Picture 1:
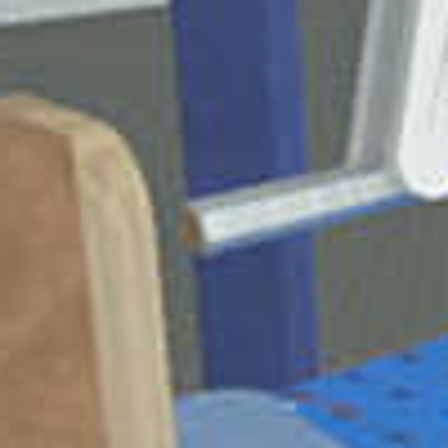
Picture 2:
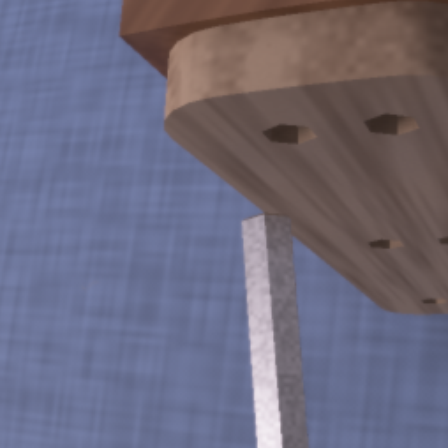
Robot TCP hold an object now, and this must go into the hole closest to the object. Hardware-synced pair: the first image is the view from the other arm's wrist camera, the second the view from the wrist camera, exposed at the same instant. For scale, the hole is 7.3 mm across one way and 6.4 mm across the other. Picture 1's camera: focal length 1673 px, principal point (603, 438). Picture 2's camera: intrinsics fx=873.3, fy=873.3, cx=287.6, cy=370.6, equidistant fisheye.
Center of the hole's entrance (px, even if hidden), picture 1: (97, 226)
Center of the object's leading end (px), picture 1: (190, 230)
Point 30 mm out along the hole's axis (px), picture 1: (301, 188)
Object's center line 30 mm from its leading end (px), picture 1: (368, 186)
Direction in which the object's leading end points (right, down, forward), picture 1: [-0.67, 0.29, -0.68]
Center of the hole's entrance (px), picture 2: (289, 134)
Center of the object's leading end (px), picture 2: (266, 220)
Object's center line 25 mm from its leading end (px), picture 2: (281, 411)
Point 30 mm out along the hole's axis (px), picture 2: (284, 363)
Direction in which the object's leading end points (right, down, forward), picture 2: [-0.08, -0.98, 0.15]
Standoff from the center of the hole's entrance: 11.0 mm
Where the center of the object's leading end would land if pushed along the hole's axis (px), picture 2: (268, 141)
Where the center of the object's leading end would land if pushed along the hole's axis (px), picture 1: (111, 245)

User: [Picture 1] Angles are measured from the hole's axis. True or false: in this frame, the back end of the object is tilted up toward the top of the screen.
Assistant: True

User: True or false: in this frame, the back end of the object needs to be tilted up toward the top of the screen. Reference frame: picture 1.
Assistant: False

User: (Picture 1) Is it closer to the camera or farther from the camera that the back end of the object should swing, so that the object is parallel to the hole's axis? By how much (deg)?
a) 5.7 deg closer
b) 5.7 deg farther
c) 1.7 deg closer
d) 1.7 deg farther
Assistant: a

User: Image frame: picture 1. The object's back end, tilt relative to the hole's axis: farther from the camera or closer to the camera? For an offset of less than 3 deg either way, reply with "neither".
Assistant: Farther

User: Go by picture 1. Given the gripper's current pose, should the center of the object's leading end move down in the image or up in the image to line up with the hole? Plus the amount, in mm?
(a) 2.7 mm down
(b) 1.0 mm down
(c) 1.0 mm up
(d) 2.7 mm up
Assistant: d

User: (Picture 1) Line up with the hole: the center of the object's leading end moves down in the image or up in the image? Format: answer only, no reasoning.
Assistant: Up

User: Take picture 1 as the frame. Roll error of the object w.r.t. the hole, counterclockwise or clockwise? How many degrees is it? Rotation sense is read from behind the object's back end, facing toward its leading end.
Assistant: Clockwise, 14.8 deg

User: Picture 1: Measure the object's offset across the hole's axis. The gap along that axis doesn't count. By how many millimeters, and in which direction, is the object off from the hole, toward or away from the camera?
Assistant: 2.8 mm toward the camera

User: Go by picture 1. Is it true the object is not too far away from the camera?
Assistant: Yes

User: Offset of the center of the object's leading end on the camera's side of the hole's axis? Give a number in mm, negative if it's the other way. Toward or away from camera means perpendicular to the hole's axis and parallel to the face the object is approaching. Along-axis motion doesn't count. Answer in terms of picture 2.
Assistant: -2.8

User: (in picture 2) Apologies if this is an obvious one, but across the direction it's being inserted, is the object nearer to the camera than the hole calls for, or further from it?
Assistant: further
